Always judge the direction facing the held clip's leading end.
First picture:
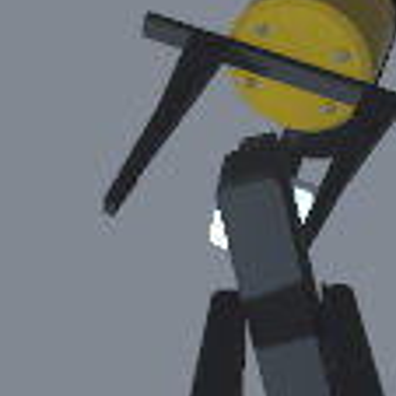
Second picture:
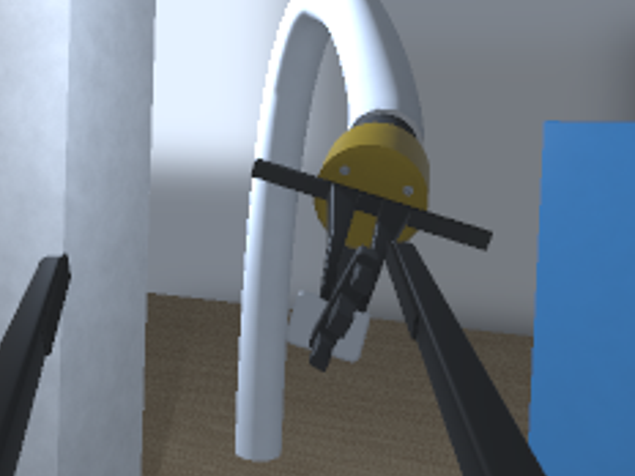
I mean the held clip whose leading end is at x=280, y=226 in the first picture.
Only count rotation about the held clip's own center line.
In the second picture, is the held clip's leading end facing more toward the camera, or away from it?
Toward

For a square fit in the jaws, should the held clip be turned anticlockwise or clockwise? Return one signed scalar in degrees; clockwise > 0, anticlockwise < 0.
-11
